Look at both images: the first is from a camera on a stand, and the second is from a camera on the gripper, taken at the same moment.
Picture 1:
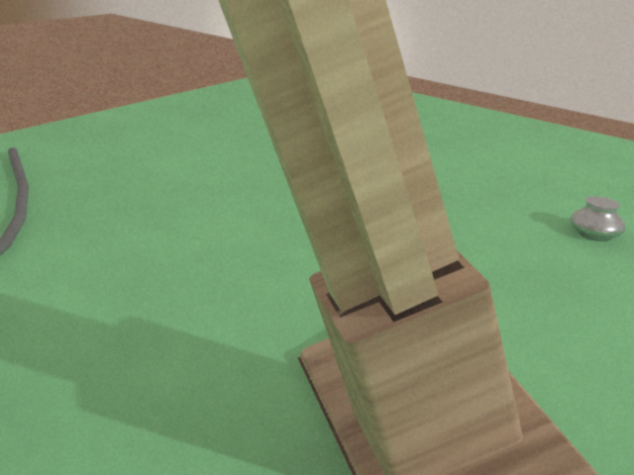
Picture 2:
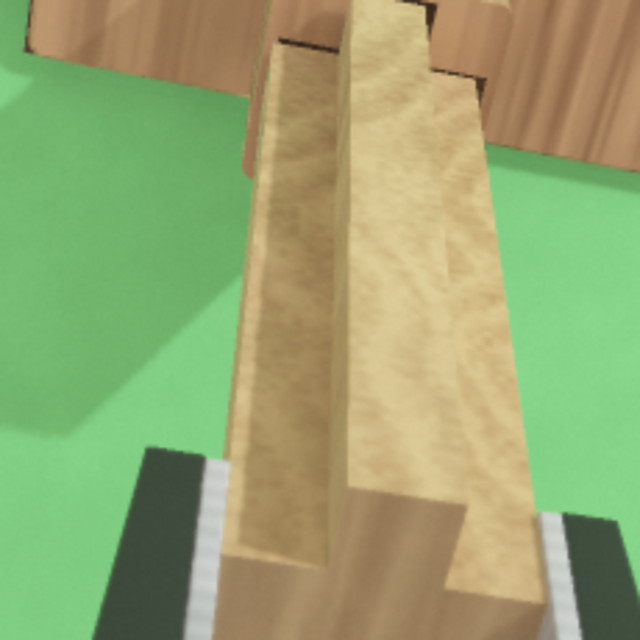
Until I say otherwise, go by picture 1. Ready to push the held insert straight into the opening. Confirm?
No. Swing the held insert's tail end 2° right, pivoting on its leading end. Shift the held insert 1.2 mm toward the camera. Then slide it straight in.
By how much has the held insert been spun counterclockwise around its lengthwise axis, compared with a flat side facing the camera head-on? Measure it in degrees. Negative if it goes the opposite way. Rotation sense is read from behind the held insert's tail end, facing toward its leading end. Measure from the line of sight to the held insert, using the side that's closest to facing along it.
12
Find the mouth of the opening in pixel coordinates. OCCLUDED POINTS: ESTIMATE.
(394, 281)
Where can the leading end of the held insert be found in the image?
(392, 275)
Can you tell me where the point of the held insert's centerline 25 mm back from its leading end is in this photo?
(363, 188)
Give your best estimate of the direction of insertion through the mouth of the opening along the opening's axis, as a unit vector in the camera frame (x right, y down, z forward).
[0.27, 0.84, 0.47]
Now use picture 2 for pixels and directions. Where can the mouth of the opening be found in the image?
(374, 95)
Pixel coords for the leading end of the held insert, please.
(367, 93)
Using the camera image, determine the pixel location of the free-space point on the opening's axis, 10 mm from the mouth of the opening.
(375, 121)
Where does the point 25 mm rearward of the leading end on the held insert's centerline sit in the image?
(368, 168)
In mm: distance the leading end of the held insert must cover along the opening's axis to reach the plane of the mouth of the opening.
0.8 mm
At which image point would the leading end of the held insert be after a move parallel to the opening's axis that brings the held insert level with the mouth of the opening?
(367, 91)
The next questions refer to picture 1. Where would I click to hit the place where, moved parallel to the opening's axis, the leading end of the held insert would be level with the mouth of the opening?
(393, 278)
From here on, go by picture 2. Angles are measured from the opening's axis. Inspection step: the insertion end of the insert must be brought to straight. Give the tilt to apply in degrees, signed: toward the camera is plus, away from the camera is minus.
-2°
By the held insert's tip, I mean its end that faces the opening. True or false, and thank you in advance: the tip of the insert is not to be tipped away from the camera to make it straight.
False
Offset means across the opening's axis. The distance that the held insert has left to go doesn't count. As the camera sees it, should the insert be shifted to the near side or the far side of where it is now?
the far side
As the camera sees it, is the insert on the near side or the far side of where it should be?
the near side
